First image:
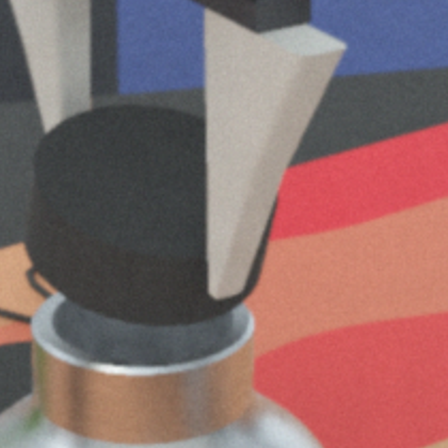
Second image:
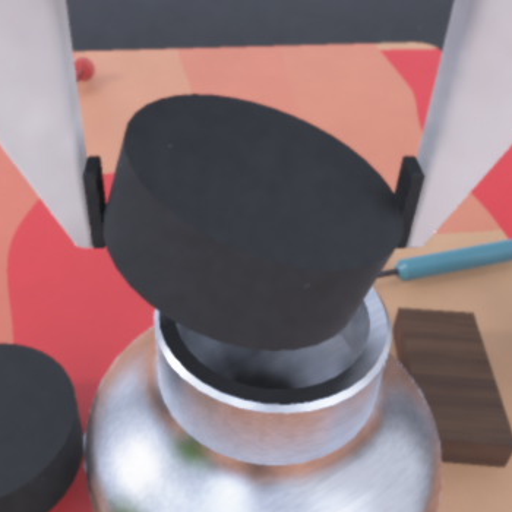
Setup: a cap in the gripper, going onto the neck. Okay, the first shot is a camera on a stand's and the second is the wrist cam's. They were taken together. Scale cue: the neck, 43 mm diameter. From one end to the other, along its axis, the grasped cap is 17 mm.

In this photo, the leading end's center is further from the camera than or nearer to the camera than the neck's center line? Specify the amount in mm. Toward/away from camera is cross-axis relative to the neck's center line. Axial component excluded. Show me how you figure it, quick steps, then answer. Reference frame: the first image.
The first image: leading end at (143, 247), neck at (142, 318)
The second image: leading end at (234, 247), neck at (271, 310)
Let g be the gap along the axis, d the offset away from the first image's camera, and s the offset to the right in the first image
s ≈ 0.2 mm
In the first image it looks 13.8 mm out along the axis: 0.9 g + 0.44 d = 13.8
In the second image it looks -7.6 mm across the axis (right is positive): -0.93 d + 0.37 s = -7.6
Solving: g = 11.3 mm, d = 8.3 mm
Answer: further, 8.3 mm

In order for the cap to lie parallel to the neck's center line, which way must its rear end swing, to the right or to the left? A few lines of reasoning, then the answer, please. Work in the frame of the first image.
Leading end at (143, 247)
10 mm back along its center line: (151, 207)
If it were straight, that would be at (142, 200)
The difference has a component of 8.3 px to the right
At about 5.23 px/mm, that's 8.3 / 5.23 = 1.6 mm
Its rear end leans asin(1.6 / 10) = 9° that way, so its leading end points to the left
Answer: left

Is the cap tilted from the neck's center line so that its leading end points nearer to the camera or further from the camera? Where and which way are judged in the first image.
further
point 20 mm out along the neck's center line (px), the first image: (141, 223)
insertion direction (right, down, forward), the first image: [-0.02, 0.89, 0.46]
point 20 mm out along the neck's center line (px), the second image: (279, 224)
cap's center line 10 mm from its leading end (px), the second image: (253, 203)
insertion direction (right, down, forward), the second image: [0.00, 0.78, 0.63]
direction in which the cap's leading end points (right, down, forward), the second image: [-0.29, 0.75, 0.59]
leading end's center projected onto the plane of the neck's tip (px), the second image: (232, 293)
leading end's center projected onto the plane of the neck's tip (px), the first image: (143, 299)

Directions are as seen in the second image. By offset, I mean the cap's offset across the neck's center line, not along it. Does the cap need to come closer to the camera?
Yes.

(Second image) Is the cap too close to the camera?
No.
